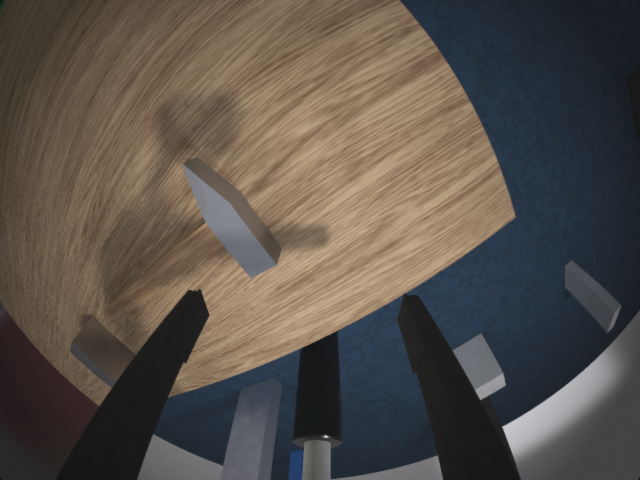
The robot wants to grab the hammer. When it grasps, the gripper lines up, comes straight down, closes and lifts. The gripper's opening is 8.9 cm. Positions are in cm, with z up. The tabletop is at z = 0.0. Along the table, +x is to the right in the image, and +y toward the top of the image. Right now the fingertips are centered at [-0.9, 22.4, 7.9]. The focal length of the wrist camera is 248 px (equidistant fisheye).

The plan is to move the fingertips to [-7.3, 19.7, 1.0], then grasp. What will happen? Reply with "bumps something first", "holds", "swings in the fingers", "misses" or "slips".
bumps something first

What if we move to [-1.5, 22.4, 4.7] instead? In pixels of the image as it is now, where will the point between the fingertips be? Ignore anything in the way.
[294, 268]

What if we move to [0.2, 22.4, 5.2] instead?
[325, 273]
